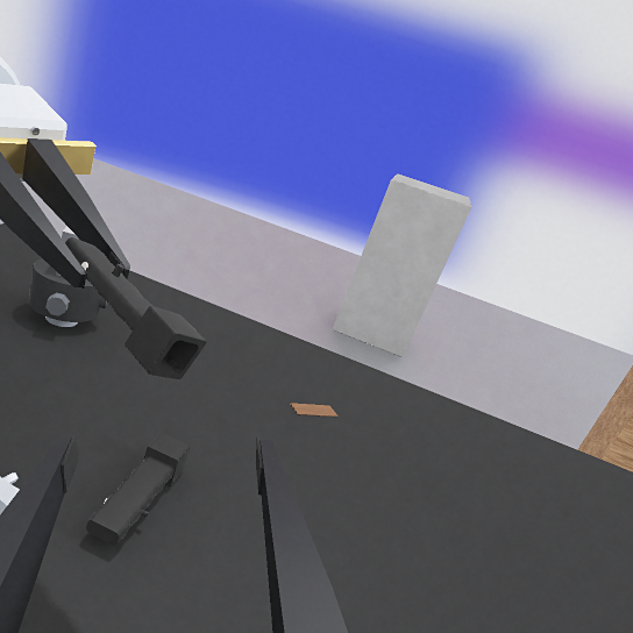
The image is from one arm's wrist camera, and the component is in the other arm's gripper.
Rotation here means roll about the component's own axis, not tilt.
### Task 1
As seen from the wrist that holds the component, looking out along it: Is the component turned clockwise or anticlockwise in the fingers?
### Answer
anticlockwise
